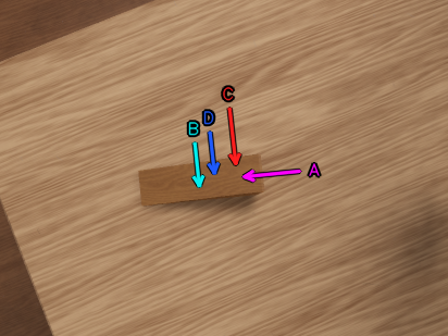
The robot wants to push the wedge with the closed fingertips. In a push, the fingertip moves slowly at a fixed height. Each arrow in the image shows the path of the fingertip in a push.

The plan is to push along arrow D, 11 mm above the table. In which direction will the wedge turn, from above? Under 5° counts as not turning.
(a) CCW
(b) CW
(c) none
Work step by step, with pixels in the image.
The push goes from (210, 132) to (214, 172).
In the image, it goes mostly down.
The center of mass is at (214, 179).
The push's line passes through the center of mass.
Pushing down, through the center of mass, slides it with almost no turn.
Answer: c
